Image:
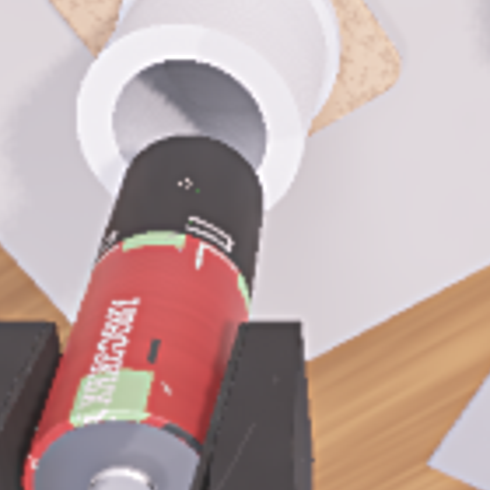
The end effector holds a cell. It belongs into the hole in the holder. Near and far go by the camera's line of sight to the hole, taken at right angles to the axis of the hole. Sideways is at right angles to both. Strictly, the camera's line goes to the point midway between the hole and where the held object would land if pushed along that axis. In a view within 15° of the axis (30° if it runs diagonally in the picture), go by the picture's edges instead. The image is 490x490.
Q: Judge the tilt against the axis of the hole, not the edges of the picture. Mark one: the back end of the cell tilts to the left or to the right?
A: right
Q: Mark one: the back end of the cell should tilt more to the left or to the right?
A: left
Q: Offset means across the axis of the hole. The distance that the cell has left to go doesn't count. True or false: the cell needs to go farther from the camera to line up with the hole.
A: False
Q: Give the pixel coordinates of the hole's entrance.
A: x=189, y=132
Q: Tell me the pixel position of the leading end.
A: x=193, y=198
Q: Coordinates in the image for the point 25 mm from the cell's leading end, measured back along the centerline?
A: x=173, y=282
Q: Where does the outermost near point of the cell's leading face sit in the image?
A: x=219, y=139
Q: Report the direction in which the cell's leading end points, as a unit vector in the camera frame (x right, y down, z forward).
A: [-0.08, -0.52, 0.85]
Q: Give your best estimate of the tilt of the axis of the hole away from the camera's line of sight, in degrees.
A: 27
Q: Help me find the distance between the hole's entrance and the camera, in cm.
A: 22.6 cm
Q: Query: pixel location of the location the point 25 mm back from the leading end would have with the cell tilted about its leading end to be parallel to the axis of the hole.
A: x=158, y=282
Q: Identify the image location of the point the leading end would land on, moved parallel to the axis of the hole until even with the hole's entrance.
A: x=208, y=162
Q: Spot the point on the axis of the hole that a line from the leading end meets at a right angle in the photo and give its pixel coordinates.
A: x=174, y=166
